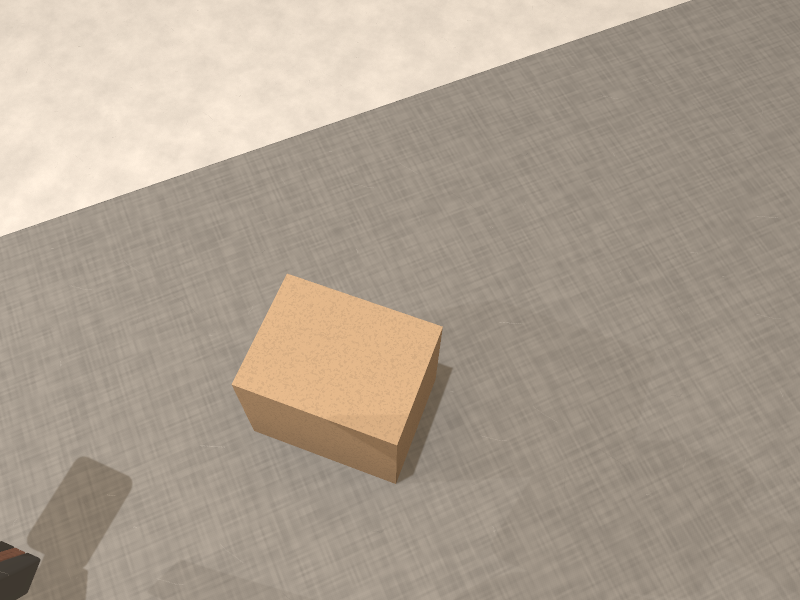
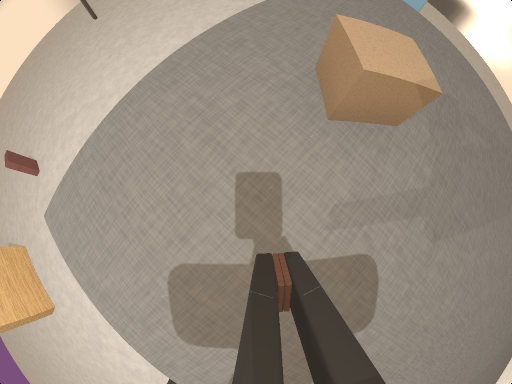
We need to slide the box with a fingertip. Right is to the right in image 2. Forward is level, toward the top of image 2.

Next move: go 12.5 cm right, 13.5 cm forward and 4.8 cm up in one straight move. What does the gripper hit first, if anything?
Nothing
